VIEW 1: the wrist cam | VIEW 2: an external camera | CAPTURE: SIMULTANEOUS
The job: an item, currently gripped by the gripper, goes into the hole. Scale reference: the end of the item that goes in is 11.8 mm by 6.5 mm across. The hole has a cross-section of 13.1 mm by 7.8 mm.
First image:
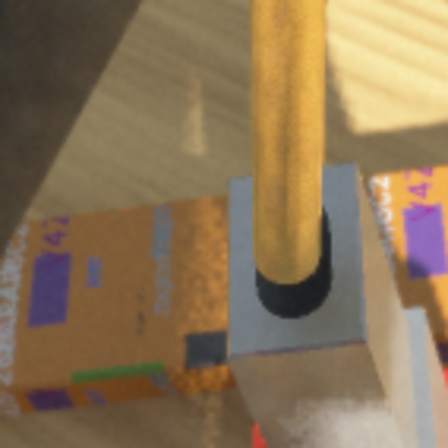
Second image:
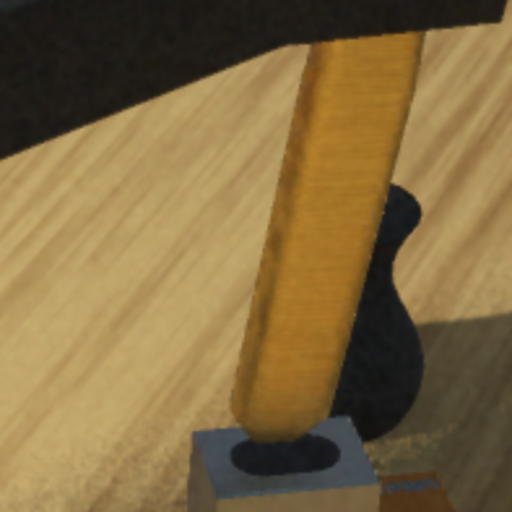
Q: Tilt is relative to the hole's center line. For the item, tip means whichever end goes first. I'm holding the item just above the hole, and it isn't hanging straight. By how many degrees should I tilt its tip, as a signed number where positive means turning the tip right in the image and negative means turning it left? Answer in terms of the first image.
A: 12°

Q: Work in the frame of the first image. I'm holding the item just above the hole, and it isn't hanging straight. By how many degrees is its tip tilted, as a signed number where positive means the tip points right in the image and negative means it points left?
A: -12°

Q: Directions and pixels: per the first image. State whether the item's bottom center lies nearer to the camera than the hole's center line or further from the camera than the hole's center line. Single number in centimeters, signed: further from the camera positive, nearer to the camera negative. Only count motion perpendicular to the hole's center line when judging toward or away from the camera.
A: -0.15

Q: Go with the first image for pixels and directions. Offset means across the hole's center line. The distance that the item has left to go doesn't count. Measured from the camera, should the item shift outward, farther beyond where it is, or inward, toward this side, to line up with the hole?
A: Outward

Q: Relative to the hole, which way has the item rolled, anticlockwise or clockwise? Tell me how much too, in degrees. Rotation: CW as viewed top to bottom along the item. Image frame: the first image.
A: clockwise, 1°

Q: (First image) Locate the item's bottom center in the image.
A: (286, 250)

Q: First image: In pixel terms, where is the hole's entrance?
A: (293, 254)

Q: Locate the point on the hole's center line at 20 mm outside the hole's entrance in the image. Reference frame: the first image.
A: (251, 145)

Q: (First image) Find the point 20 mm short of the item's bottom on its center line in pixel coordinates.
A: (287, 125)

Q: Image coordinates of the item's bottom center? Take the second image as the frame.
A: (273, 429)

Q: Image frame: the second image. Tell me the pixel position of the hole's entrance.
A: (284, 454)

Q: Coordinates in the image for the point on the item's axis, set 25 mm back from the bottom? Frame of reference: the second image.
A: (312, 273)

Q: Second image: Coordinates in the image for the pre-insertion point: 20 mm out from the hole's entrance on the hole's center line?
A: (297, 311)

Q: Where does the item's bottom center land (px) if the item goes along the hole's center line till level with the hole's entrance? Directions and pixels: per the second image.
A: (271, 455)

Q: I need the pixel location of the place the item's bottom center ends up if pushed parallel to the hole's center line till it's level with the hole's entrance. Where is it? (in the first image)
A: (293, 269)
